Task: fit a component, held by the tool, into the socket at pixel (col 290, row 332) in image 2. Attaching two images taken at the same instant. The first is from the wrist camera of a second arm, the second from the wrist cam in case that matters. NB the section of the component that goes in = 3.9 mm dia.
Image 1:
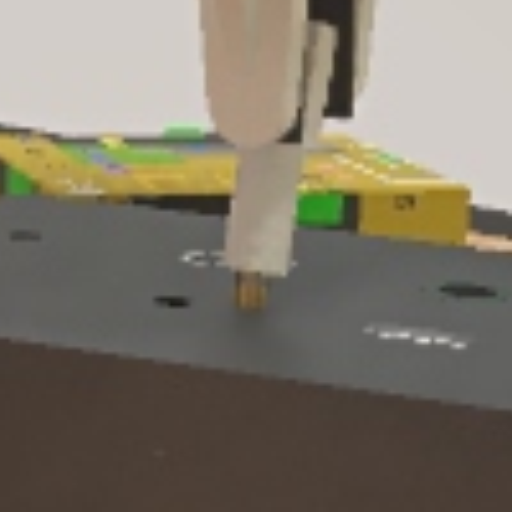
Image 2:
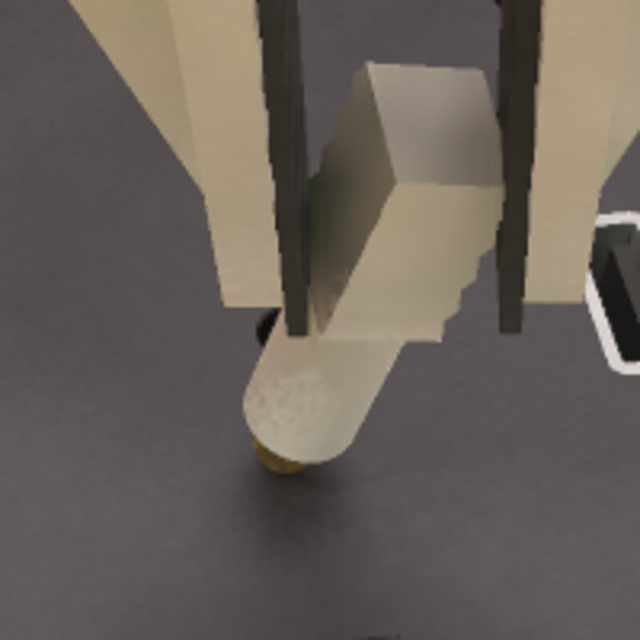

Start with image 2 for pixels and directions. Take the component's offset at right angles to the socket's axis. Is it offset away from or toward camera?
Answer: Toward

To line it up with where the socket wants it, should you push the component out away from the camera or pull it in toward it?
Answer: Push out

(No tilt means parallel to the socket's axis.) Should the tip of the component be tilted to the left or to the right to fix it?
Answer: The tip should be tilted to the right.
